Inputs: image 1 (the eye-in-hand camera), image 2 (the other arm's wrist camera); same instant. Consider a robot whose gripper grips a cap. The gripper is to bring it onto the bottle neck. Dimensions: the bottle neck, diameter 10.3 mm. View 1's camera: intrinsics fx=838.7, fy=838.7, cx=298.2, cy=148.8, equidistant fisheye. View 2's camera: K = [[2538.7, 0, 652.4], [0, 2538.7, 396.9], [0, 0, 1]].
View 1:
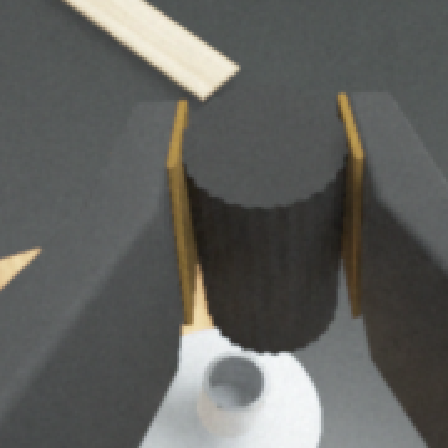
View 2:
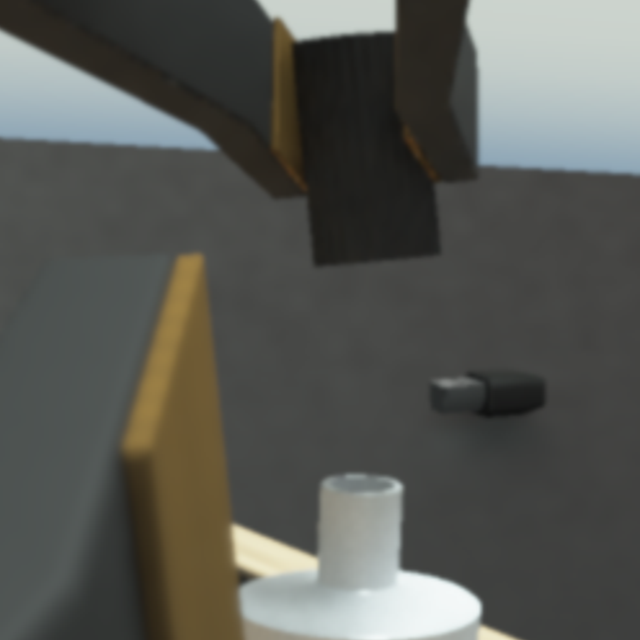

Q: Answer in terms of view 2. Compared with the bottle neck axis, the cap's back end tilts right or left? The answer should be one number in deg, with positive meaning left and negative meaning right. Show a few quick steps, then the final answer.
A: Bottom at (377, 260)
20 mm back along its center line: (361, 100)
If it were straight, that would be at (385, 100)
The difference has a component of 23.4 px left
At about 8.13 px/mm, that's 23.4 / 8.13 = 2.9 mm
Its back end leans asin(2.9 / 20) = 8° that way, so its bottom points right
So: 8
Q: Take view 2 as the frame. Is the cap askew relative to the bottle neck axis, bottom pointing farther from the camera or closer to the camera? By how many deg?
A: 8° closer
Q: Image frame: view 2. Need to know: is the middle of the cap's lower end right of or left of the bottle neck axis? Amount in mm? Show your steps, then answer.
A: Bottom at (377, 260), bottle neck at (361, 484)
Gap along the axis ≈ 28.8 mm
Pushed straight on, it lands at (367, 485)
Its miss has a component of 6.1 px right
Scale that way ≈ 7.91 px/mm
Offset = 6.1 / 7.91 = 0.8 mm
So: 0.8 mm right
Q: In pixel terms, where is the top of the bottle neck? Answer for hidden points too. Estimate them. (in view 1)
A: (237, 381)
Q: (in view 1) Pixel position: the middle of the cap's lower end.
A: (271, 298)
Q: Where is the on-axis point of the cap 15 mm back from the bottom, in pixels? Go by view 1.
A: (268, 223)
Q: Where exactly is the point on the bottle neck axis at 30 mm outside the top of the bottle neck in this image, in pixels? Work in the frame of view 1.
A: (265, 291)
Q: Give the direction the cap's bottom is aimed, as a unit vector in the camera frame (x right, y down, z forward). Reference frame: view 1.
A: [0.00, 0.67, 0.74]
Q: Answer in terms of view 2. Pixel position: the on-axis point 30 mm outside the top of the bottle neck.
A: (372, 250)
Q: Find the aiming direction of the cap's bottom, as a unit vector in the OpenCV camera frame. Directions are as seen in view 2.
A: [0.09, 0.99, 0.08]
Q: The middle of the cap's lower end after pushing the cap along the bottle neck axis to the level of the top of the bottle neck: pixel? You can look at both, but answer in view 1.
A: (242, 383)
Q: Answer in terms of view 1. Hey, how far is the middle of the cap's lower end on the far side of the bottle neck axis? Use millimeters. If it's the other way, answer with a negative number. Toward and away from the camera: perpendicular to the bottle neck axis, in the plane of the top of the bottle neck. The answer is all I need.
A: 0.0
